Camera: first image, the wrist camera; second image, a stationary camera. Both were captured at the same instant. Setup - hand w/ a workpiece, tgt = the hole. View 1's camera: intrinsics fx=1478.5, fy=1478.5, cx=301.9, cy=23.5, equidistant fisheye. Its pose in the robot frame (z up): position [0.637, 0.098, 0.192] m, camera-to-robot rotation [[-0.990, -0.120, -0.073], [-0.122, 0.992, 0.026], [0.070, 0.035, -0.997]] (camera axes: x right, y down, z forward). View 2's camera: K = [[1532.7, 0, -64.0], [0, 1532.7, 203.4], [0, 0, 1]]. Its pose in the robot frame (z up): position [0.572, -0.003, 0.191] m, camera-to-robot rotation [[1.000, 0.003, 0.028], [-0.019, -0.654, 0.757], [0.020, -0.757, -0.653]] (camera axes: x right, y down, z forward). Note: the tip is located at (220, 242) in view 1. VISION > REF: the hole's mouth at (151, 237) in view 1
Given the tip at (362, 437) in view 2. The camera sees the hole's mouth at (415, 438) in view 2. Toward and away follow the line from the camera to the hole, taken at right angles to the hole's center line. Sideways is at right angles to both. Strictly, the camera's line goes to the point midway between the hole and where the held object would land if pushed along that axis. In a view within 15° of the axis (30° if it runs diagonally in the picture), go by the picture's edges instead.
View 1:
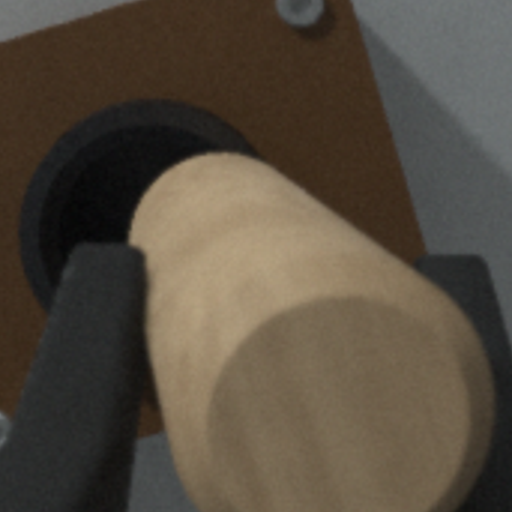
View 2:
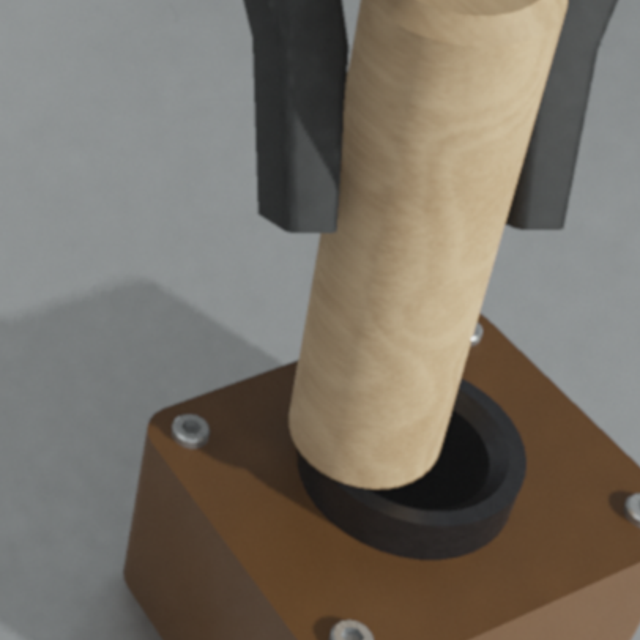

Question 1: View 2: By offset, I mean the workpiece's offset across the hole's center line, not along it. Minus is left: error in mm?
-6.2 mm
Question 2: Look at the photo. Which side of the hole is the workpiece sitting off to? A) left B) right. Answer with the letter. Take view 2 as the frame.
A
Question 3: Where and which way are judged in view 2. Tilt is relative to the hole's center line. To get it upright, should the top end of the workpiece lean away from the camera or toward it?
away
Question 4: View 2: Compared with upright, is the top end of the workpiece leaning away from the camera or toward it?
toward
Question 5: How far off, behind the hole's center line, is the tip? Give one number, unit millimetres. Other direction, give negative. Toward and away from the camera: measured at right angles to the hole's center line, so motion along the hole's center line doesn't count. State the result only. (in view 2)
-3.6
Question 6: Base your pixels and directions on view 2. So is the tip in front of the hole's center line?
yes
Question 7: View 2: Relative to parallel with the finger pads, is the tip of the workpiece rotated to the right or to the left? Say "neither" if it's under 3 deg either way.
right
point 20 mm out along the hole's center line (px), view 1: (144, 276)
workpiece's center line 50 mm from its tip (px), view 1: (285, 342)
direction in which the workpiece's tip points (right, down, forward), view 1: [-0.15, 0.00, 0.99]
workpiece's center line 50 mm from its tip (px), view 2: (428, 145)
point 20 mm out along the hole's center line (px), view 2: (452, 329)
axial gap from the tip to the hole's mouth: 0.8 mm
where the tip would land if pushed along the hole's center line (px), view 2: (360, 441)
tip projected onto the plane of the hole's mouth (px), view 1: (219, 240)
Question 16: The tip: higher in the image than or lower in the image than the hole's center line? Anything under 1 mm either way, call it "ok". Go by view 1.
ok
